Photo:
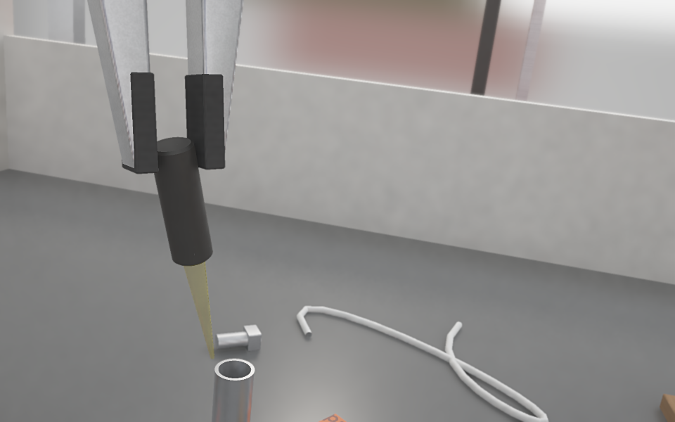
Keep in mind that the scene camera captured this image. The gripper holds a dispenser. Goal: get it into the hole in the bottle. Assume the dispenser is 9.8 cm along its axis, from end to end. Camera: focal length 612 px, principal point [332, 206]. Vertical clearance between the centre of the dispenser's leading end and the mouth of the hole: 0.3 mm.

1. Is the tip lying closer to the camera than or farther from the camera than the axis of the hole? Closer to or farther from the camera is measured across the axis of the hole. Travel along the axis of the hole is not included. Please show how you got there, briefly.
Tip at [212, 357], hole at [234, 369]
Gap along the axis ≈ 0.3 mm
Pushed straight in, it lands at [212, 358]
Its miss has a component of 10.2 px farther from the camera
Scale that way ≈ 1.27 px/mm
Offset = 10.2 / 1.27 = 8.0 mm
Final answer: Farther
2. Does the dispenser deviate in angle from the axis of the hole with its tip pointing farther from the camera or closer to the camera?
Farther
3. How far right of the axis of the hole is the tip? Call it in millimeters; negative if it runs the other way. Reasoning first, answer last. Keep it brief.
Tip at [212, 357], hole at [234, 369]
Gap along the axis ≈ 0.3 mm
Pushed straight in, it lands at [212, 358]
Its miss has a component of 23.0 px left
Scale that way ≈ 2.4 px/mm
Offset = 23.0 / 2.4 = 9.6 mm
Final answer: -9.6
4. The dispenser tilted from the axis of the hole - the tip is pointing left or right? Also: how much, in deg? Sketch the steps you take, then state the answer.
Tip at [212, 357]
50 mm back along its center line: [193, 259]
If it were straight, that would be at [219, 248]
The difference has a component of 24.1 px left
At about 2.57 px/mm, that's 24.1 / 2.57 = 9.4 mm
Its tail end leans asin(9.4 / 50) = 11° that way, so its tip points right
Final answer: Right, 11°
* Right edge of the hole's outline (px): [251, 369]
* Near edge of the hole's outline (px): [234, 378]
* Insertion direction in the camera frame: [-0.11, 0.95, 0.28]
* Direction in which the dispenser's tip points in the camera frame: [0.06, 0.88, 0.47]
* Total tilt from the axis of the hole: 15°
